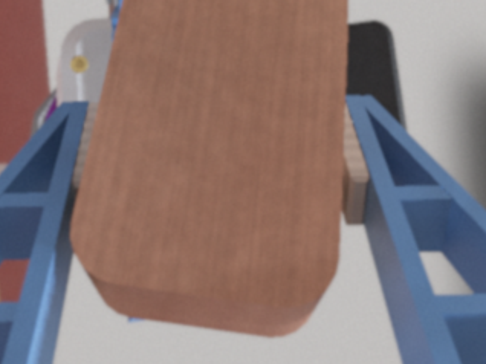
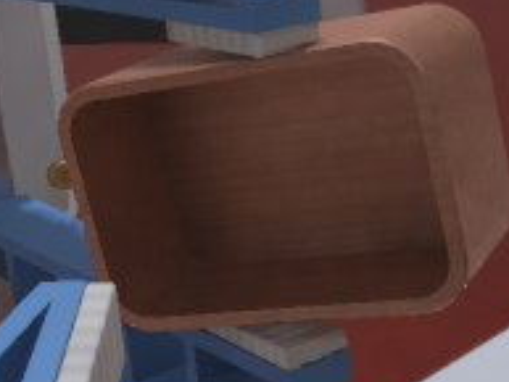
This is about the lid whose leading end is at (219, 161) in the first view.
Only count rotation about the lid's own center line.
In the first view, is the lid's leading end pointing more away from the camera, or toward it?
Away

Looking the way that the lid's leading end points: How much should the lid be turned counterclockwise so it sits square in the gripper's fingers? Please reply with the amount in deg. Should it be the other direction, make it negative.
9

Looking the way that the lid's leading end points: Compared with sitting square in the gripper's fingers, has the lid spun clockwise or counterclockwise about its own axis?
Clockwise

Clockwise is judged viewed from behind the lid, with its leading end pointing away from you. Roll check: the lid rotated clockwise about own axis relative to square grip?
Yes

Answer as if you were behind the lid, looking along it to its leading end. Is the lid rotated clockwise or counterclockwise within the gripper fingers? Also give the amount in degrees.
Clockwise, 9 degrees
